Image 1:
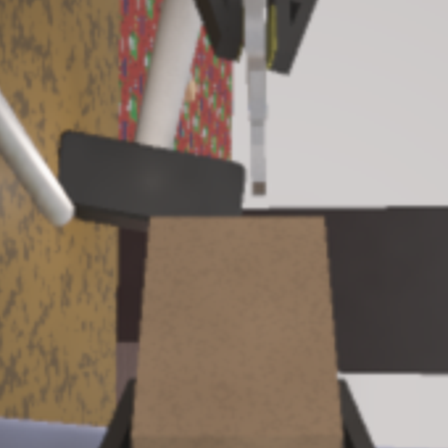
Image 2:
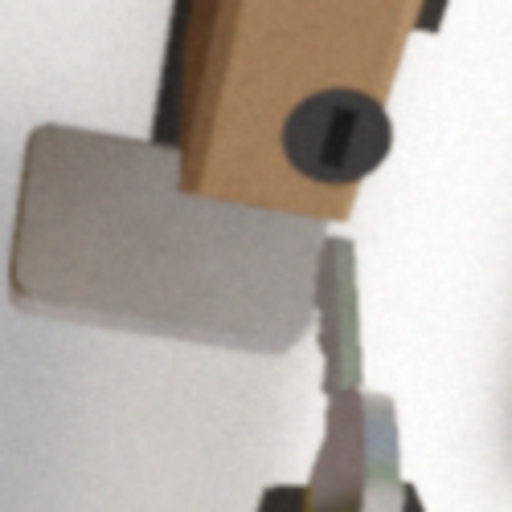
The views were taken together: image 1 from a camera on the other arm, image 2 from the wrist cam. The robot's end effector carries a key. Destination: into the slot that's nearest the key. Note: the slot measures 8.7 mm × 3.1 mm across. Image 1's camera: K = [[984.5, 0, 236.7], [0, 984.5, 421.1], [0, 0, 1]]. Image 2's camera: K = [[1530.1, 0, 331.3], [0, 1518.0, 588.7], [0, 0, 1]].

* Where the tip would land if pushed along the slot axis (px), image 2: (325, 109)
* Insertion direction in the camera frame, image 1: [0.00, 0.78, -0.62]
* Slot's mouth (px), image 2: (338, 137)
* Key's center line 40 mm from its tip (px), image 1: (256, 52)
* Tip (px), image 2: (333, 247)
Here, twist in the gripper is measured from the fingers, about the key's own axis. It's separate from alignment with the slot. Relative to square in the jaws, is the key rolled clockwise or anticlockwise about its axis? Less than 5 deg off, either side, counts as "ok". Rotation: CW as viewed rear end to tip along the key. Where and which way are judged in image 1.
Clockwise
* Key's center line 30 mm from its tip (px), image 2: (343, 442)
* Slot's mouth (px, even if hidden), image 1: (279, 284)
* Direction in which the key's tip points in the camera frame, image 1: [0.00, 0.78, -0.62]
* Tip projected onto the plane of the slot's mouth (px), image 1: (261, 302)
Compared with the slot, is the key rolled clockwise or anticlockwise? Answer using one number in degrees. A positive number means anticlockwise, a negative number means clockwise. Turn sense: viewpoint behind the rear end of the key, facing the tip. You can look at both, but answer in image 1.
-3
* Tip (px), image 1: (258, 187)
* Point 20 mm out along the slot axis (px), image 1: (276, 195)
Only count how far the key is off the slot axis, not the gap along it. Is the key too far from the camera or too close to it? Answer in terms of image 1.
Too far from the camera, by 3.4 mm.
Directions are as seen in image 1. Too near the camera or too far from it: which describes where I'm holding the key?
Too far from it.
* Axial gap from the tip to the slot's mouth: 26.3 mm
